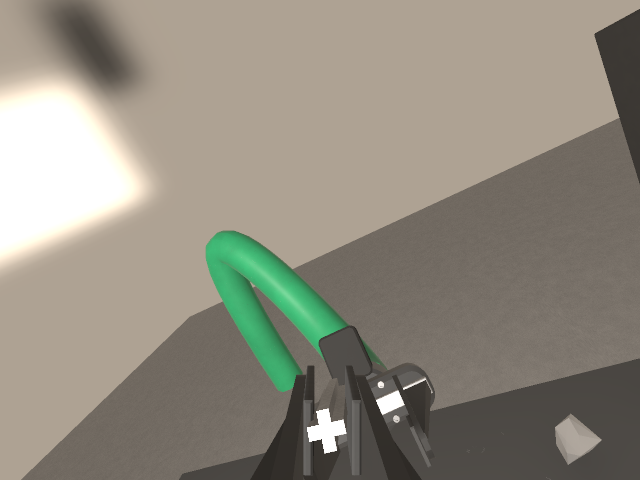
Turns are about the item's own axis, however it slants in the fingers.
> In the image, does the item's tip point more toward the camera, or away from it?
away

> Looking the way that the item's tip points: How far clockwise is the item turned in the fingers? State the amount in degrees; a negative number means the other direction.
-12.6

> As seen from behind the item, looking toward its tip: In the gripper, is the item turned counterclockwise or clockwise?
counterclockwise
